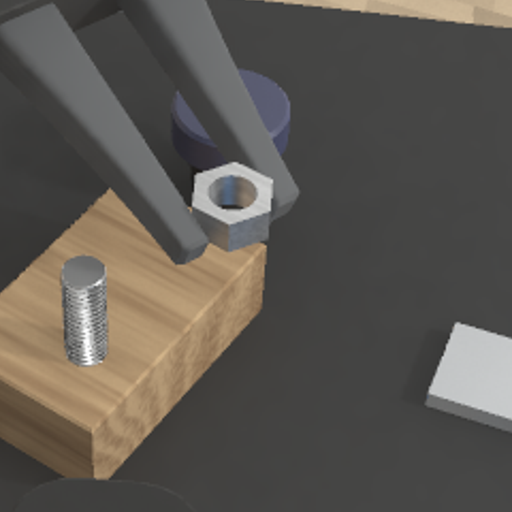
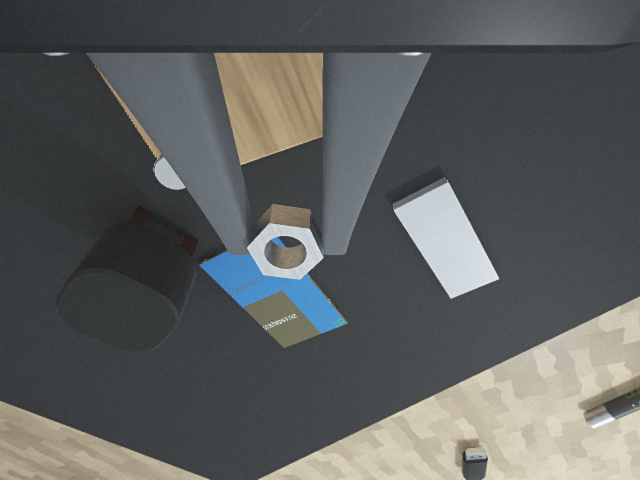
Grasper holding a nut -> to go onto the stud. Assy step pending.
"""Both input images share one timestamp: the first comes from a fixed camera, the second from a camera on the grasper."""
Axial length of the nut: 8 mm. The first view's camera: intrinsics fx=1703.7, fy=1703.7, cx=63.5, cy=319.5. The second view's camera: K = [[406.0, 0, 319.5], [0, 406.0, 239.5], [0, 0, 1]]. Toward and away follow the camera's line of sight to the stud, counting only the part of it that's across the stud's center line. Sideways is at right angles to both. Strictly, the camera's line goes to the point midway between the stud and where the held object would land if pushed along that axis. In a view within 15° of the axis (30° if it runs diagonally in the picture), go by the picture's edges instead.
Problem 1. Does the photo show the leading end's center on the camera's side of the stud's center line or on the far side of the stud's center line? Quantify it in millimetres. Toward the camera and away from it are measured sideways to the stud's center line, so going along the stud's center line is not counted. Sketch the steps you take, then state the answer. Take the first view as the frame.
The first view: leading end at (230, 221), stud at (83, 270)
The second view: leading end at (287, 232), stud at (172, 173)
Let g be the gap along the axis, d the offset away from the first view's camera, and s the offset to the right in the first view
s ≈ 31.0 mm
In the first view it looks 9.2 mm out along the axis: 0.68 g + 0.73 d - 0.05 s = 9.2
In the second view it looks -2.0 mm out along the axis: 0.56 g - 0.83 d - 0.03 s = -2.0
Solving: g = 8.4 mm, d = 6.9 mm
So: 6.9 mm to the far side

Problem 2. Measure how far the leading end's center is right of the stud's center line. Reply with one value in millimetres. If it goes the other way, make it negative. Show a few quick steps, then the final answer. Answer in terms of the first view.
Leading end at (230, 221), stud at (83, 270)
Gap along the axis ≈ 8.4 mm
Pushed straight on, it lands at (229, 249)
Its miss has a component of 145.5 px right
Scale that way ≈ 4.7 px/mm
Offset = 145.5 / 4.7 = 31.0 mm
So: 31.0

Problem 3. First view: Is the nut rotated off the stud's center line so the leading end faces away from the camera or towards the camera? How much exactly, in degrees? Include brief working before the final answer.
If it were straight, the nut would be seen about 44° from end-on
It's seen about 45° from end-on
Its rear end leans 45 - 44 = 1° away from the camera, so its leading end points towards the camera
So: 1 deg towards
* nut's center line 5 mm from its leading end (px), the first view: (231, 204)
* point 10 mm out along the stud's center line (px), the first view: (82, 238)
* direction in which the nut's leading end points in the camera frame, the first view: [0.03, 0.66, 0.75]
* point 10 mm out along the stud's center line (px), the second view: (160, 194)
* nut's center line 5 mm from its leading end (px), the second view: (286, 244)
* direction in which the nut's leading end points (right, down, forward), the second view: [0.00, -0.61, 0.80]
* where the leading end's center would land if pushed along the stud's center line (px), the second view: (289, 213)
